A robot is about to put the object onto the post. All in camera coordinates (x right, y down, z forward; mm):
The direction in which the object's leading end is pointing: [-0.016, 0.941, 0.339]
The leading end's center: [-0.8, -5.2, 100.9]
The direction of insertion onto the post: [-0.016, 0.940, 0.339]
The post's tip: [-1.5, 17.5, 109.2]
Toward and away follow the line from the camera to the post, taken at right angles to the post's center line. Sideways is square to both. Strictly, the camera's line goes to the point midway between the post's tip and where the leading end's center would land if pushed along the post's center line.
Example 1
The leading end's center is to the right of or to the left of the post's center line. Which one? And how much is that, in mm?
Right, 0.3 mm
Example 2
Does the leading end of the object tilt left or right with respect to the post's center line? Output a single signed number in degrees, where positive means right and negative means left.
0
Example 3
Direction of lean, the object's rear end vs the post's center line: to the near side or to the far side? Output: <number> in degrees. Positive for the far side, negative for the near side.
0
